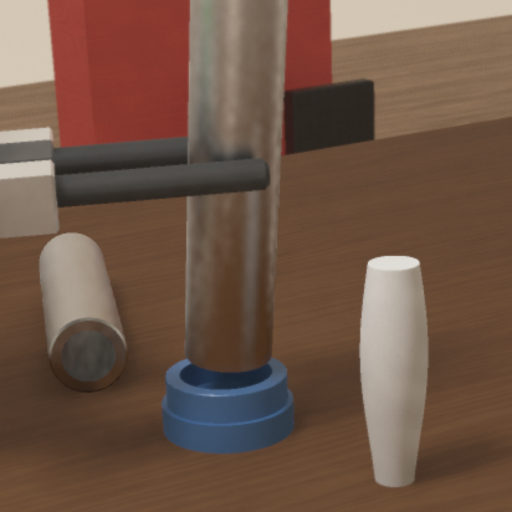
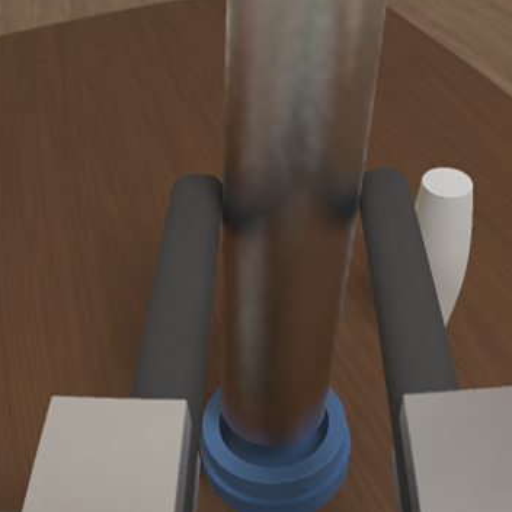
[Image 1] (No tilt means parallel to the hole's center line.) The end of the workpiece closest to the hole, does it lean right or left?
It leans left.
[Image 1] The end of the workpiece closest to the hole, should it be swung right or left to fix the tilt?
It should be swung right.
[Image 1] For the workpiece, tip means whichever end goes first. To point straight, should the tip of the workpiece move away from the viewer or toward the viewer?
toward
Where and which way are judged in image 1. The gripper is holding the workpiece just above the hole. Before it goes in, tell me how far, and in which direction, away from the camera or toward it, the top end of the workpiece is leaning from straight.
4.9 degrees, toward the camera
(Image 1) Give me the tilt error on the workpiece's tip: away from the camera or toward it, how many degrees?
Away from the camera, 4.9°
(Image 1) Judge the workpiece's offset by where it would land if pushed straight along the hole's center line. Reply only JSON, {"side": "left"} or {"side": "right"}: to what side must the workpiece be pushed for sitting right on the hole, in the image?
{"side": "left"}
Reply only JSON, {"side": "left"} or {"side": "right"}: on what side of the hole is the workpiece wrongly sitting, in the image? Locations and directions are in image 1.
{"side": "right"}
